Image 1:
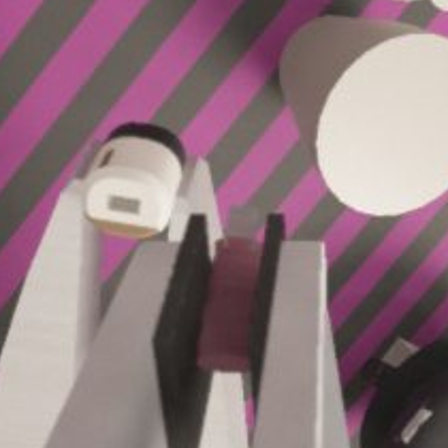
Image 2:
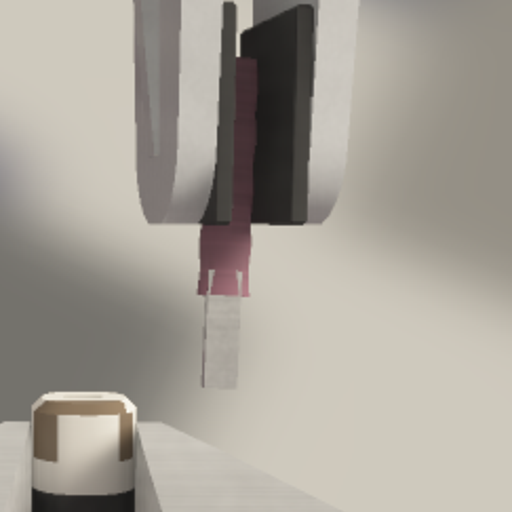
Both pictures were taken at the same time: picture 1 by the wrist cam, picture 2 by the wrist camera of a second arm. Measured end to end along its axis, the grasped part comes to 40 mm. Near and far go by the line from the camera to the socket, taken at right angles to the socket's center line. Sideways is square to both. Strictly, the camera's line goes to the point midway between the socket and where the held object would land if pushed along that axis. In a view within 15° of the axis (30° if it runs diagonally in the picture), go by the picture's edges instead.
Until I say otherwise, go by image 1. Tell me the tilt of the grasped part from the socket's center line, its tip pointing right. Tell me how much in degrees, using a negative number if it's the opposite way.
-1
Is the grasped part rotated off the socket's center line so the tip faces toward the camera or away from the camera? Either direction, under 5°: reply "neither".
away
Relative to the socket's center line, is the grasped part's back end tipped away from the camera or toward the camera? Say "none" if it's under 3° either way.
toward
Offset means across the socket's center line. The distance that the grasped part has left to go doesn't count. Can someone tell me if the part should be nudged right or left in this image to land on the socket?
It should be nudged left.
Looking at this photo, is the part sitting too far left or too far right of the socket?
It's sitting too far right.
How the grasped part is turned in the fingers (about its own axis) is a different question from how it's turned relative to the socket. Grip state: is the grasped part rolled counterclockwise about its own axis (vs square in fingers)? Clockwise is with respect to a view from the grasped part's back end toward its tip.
no
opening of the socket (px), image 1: (123, 204)
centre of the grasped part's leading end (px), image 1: (243, 212)
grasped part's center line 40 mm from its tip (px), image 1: (226, 363)
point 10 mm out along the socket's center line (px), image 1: (107, 242)
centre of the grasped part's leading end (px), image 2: (219, 388)
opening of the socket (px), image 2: (82, 396)
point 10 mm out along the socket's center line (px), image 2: (83, 313)
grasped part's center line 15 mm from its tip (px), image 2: (224, 265)
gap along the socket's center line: 0.8 mm
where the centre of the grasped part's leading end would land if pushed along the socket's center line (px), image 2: (218, 394)
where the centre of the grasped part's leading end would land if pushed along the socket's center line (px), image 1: (243, 209)
